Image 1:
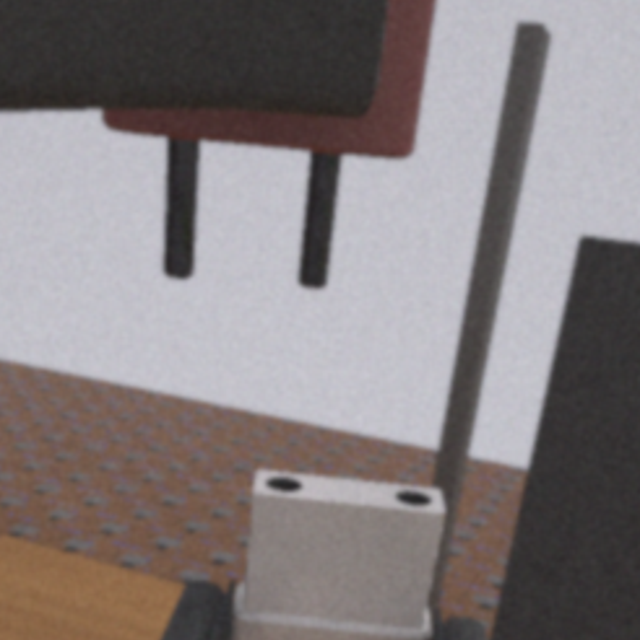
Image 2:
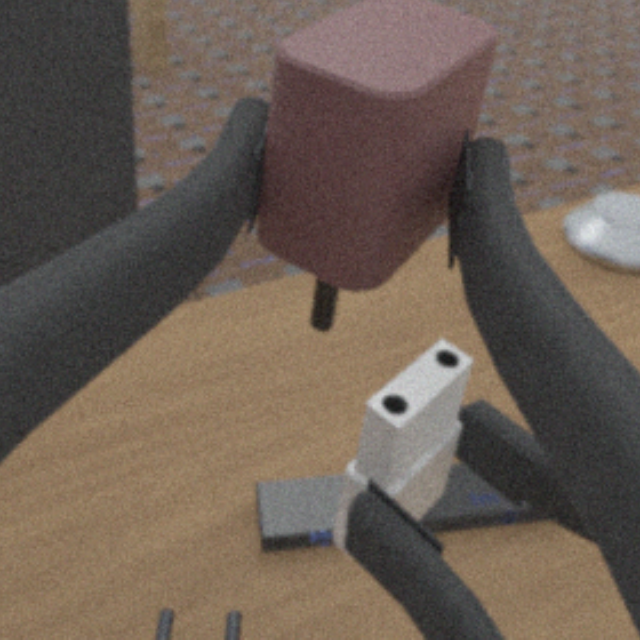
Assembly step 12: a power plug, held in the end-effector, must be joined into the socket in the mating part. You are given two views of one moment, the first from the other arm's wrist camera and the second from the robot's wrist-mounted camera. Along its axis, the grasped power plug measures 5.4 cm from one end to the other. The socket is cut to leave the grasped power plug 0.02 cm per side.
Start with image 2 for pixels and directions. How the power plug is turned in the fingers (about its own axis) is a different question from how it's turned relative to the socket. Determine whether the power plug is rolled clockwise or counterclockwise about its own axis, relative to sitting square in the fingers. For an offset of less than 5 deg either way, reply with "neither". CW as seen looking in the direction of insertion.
Clockwise

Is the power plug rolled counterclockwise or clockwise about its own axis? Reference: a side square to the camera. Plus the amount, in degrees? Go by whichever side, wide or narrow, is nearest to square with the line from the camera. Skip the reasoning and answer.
Clockwise, 25 deg

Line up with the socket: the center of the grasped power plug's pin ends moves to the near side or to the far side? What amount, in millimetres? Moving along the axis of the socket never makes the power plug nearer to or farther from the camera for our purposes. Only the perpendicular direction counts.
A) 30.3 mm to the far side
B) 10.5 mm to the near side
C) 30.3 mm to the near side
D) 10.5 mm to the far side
D

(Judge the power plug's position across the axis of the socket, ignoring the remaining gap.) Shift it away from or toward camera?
Away

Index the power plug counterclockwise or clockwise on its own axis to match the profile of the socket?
Clockwise

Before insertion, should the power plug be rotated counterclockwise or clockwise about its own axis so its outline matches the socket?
Clockwise

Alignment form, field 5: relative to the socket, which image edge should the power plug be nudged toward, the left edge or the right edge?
Right edge
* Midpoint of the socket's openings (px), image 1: (348, 491)
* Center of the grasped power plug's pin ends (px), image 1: (245, 281)
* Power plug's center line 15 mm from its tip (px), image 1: (254, 167)
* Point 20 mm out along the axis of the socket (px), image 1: (367, 357)
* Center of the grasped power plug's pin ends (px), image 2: (348, 298)
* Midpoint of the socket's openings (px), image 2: (422, 380)
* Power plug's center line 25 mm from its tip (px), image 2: (367, 188)
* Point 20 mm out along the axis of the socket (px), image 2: (439, 308)
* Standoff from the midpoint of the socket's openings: 26.0 mm
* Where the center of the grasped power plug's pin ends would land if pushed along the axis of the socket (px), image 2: (330, 396)
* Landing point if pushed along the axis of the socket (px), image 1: (233, 452)

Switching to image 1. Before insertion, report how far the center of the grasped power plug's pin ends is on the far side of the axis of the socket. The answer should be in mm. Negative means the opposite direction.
10.2

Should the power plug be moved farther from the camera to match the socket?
No
